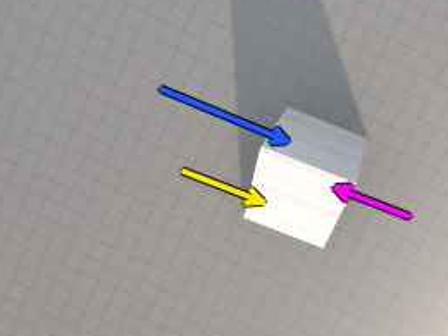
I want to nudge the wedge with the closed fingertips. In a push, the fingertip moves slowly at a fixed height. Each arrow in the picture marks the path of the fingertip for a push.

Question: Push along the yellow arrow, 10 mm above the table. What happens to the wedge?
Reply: It slides, and turns counterclockwise by about 15° (seen from above).
